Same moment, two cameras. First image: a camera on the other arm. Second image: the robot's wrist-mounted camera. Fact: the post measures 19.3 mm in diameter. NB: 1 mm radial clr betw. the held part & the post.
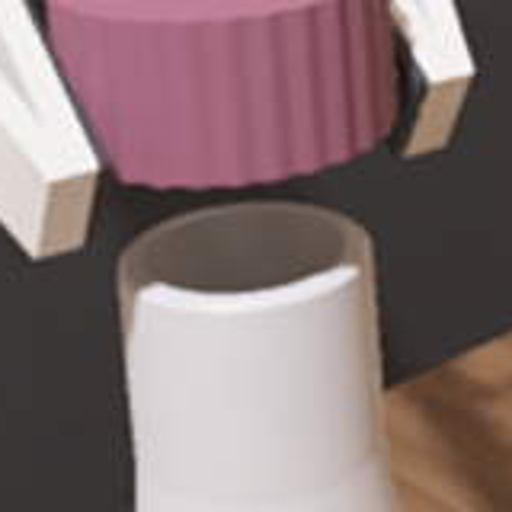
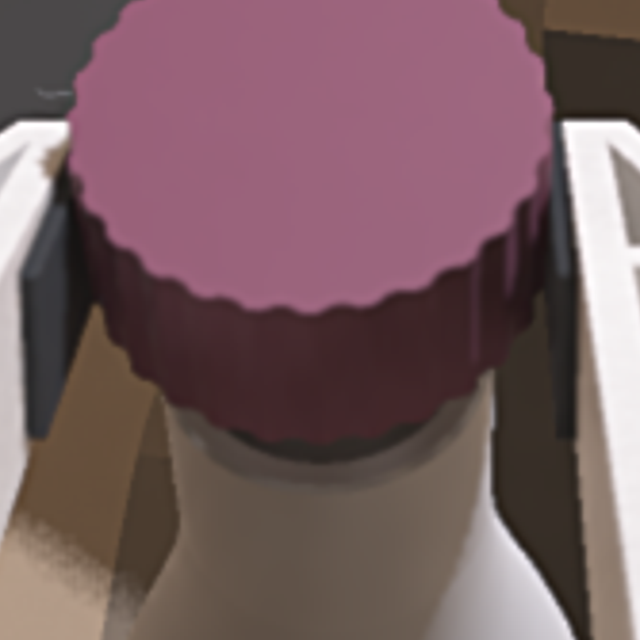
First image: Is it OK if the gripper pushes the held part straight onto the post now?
Yes. It's lined up and straight, so guide it straight on.
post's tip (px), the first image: (244, 250)
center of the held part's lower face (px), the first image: (230, 124)
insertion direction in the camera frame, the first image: [0.07, 0.97, 0.23]
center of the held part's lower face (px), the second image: (319, 249)
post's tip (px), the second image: (325, 347)
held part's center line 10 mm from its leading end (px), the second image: (311, 136)
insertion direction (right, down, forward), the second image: [0.00, 0.69, 0.73]
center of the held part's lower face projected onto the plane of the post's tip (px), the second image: (326, 353)
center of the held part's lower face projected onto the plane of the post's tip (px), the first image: (241, 248)
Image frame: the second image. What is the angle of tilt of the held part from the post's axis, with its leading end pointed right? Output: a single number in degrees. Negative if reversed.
0
